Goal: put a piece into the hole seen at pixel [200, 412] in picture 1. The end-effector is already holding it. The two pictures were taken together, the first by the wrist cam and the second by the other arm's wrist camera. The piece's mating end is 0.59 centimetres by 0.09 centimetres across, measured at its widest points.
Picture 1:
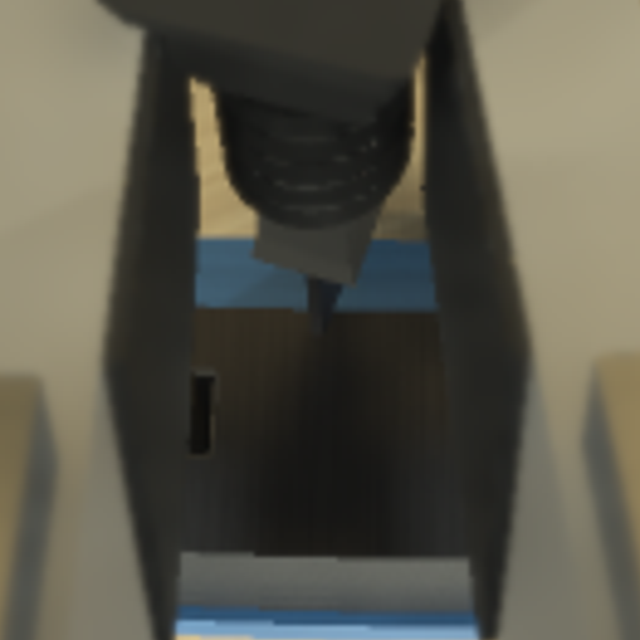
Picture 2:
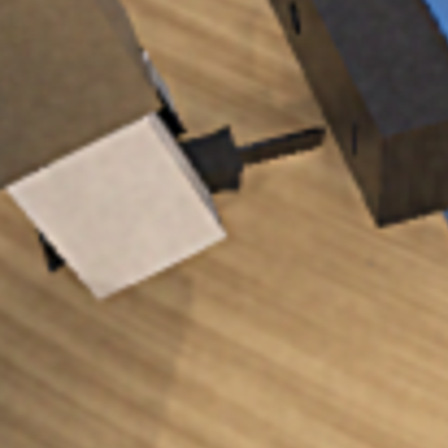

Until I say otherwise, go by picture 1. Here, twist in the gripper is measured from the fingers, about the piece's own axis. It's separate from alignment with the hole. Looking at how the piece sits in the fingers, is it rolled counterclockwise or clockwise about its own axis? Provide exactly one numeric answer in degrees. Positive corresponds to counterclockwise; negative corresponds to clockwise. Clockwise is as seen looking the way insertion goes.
-20

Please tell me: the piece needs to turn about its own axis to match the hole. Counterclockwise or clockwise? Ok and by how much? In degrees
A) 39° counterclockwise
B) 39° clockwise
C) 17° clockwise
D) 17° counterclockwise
D

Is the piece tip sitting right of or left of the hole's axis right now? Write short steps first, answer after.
Tip at [329, 309], hole at [200, 412]
Gap along the axis ≈ 1.5 mm
Pushed straight in, it lands at [329, 317]
Its miss has a component of 138.7 px right
Scale that way ≈ 13.14 px/mm
Offset = 138.7 / 13.14 = 10.6 mm
Final answer: Right

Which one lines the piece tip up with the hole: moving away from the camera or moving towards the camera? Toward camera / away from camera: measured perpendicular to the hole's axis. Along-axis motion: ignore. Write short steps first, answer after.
Picture 1: tip at [329, 309], hole at [200, 412]
Picture 2: tip at [323, 135], hole at [354, 139]
Let g be the gap along the axis, d the offset away from picture 1's camera, and s the offset to the right in picture 1
s ≈ 10.6 mm
In picture 1 it looks 5.7 mm out along the axis: 0.39 g + 0.91 d - 0.11 s = 5.7
In picture 2 it looks 4.5 mm out along the axis: 0.97 g + 0.16 d + 0.18 s = 4.5
Solving: g = 1.5 mm, d = 6.9 mm
Final answer: Towards

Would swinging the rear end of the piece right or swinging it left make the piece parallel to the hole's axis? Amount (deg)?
1° right

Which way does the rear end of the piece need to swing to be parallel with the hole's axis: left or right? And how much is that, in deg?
1° right

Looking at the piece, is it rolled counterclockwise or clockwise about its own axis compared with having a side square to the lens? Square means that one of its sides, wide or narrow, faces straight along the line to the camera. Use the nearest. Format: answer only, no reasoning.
Clockwise
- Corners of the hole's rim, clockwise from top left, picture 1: [193, 373], [213, 374], [208, 452], [187, 451]
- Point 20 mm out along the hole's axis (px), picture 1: [174, 292]
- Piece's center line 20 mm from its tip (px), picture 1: [320, 175]
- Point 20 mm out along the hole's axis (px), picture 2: [223, 171]
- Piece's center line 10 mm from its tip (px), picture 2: [262, 151]
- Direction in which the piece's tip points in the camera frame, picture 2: [0.94, -0.20, 0.26]
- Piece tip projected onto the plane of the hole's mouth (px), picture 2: [333, 133]

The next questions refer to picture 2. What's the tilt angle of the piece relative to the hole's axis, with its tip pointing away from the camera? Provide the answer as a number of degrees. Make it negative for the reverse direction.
1
